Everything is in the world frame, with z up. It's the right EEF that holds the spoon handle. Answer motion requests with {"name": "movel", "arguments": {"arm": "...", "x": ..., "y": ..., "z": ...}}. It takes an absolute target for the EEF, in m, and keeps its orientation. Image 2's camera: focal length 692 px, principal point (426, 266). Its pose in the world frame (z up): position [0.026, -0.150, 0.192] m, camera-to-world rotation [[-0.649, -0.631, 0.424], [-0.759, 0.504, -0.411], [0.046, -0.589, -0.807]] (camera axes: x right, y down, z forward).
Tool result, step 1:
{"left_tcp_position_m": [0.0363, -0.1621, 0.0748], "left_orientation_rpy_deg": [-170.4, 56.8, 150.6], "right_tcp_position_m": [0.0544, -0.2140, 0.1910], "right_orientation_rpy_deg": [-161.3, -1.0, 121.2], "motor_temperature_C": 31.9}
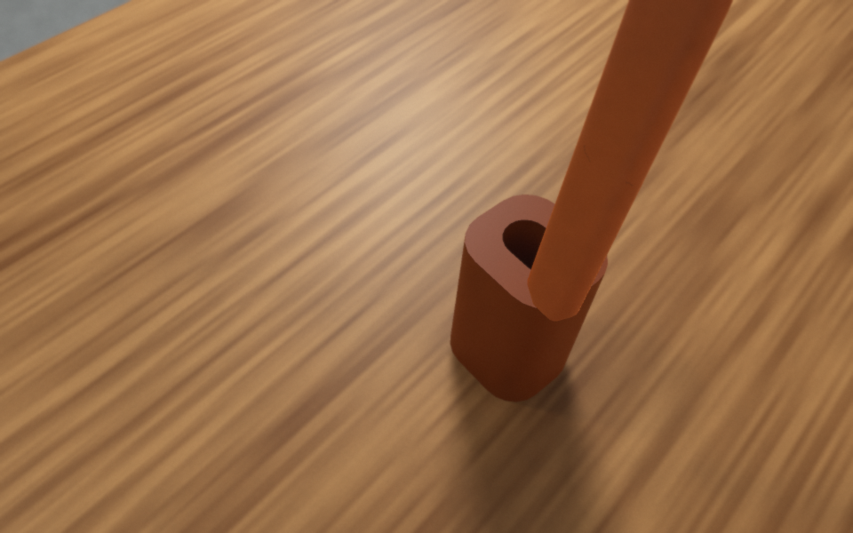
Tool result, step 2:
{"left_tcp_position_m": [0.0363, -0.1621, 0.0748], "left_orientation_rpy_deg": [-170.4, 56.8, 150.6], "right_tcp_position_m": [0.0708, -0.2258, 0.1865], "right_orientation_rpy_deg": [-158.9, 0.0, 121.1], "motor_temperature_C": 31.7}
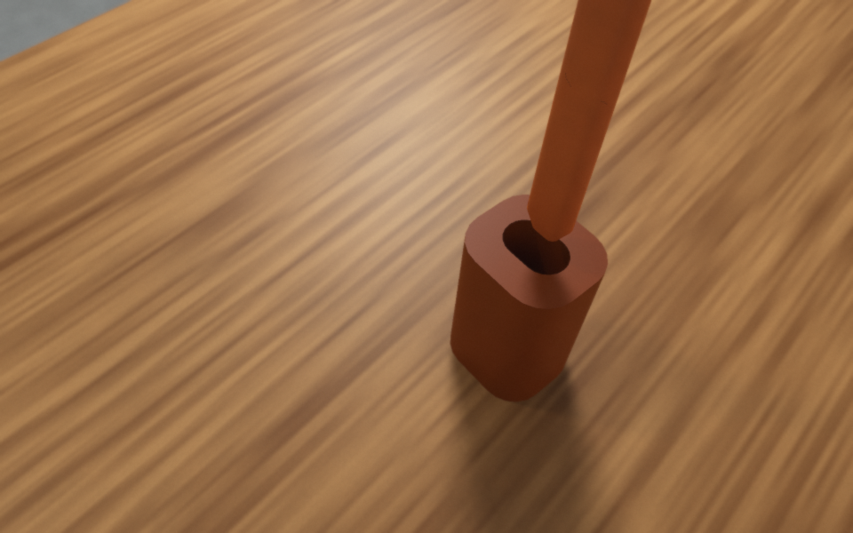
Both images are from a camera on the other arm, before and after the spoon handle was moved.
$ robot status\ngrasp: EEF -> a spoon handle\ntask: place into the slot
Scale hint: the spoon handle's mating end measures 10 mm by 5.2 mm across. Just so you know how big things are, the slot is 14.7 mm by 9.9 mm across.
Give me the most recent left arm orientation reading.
[-170.4, 56.8, 150.6]

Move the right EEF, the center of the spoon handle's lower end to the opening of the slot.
{"name": "movel", "arguments": {"arm": "right", "x": 0.0715, "y": -0.2250, "z": 0.1814}}

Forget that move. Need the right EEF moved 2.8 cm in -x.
{"name": "movel", "arguments": {"arm": "right", "x": 0.0428, "y": -0.2258, "z": 0.1865}}
